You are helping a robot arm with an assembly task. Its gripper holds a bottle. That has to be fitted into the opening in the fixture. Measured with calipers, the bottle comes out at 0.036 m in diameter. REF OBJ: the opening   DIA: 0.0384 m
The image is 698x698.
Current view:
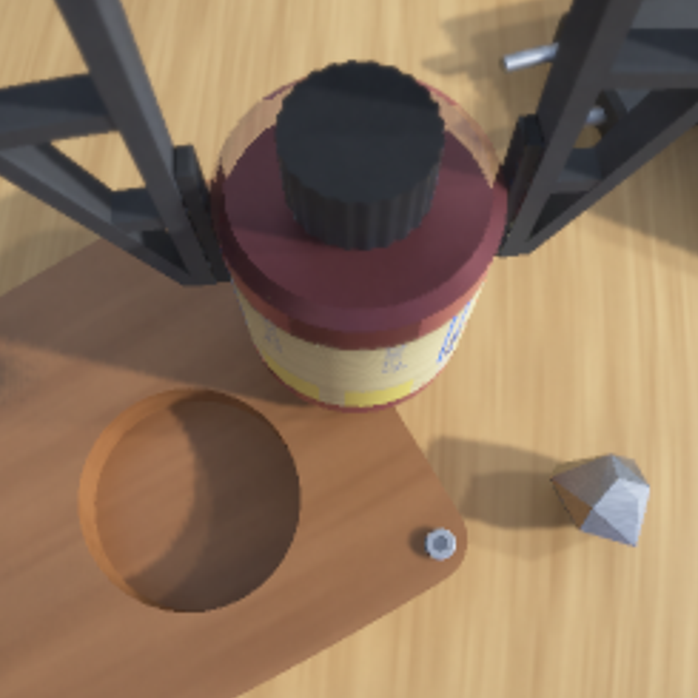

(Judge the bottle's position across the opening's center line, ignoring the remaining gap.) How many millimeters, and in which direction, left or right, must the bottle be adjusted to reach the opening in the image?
28.8 mm, left
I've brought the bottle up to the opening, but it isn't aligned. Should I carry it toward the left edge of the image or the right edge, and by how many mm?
The left edge, 28.8 mm
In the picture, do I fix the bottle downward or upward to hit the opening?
Fix it downward in the picture.
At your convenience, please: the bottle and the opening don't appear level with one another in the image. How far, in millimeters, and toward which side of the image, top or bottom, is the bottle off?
Toward the top, 31.3 mm
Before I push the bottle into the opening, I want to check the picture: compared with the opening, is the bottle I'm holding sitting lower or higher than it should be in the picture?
higher
